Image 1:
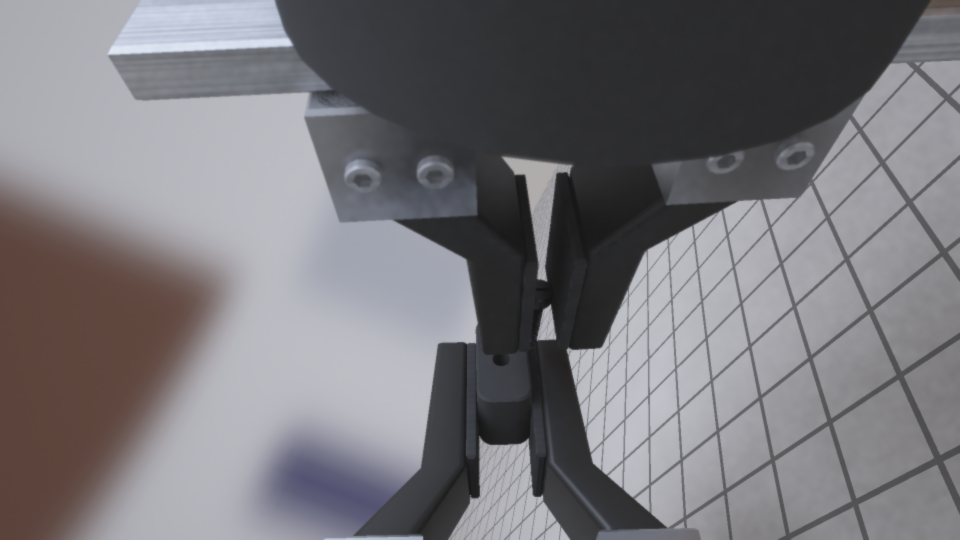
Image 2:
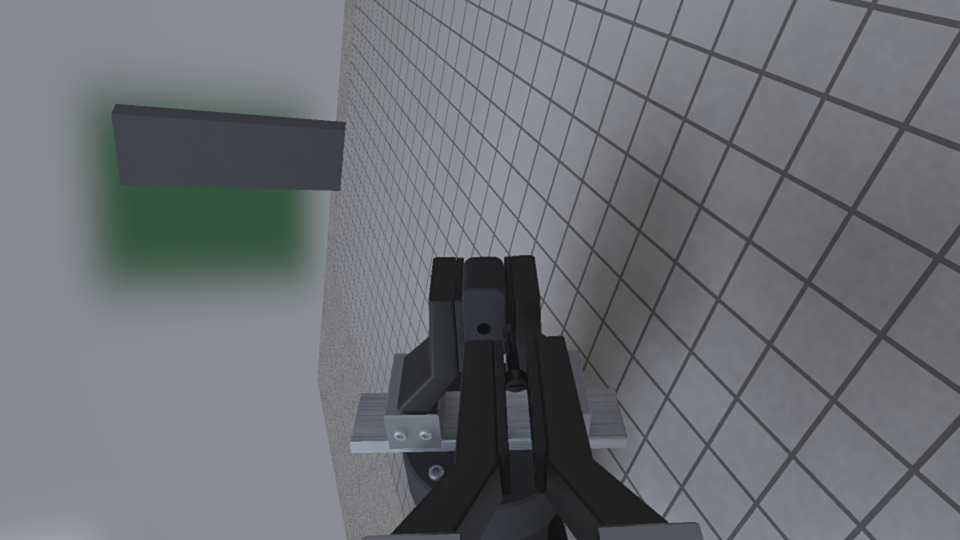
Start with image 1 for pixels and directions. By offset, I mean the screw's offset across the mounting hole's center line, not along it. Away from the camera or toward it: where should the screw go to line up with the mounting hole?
Toward it
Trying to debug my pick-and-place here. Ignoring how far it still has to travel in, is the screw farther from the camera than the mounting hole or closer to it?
Farther
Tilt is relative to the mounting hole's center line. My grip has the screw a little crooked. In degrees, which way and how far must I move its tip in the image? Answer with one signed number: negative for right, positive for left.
-4°
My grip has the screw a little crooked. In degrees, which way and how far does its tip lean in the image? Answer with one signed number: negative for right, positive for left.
4°
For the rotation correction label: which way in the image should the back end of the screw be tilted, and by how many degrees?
Left, 4°
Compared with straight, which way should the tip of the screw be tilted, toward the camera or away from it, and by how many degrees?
Toward the camera, 9°
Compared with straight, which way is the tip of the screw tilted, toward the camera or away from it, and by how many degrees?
Away from the camera, 9°
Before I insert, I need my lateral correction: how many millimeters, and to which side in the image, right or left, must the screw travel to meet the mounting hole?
6.1 mm, left
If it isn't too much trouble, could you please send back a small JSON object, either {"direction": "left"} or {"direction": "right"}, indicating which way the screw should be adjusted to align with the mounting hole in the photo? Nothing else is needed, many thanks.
{"direction": "left"}
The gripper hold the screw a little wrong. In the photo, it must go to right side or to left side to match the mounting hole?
Left side
